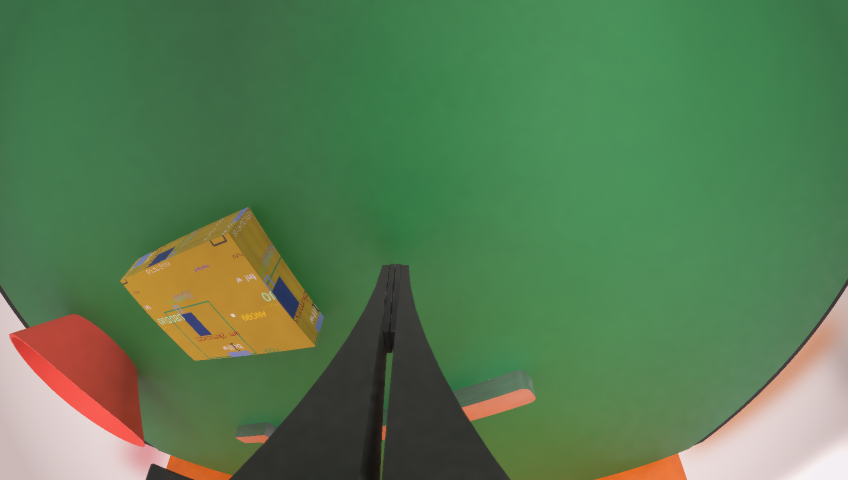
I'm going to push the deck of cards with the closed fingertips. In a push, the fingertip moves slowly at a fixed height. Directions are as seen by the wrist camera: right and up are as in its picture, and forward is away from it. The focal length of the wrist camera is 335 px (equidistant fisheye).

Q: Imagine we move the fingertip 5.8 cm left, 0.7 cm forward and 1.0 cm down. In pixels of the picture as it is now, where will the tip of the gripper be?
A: (260, 295)

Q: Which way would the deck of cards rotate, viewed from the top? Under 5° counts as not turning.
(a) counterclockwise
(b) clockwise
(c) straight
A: c

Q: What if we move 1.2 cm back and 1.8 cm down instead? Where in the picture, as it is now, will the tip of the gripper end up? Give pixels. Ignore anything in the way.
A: (394, 332)

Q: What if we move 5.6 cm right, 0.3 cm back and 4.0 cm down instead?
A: (543, 375)

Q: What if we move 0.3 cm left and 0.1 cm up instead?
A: (388, 272)
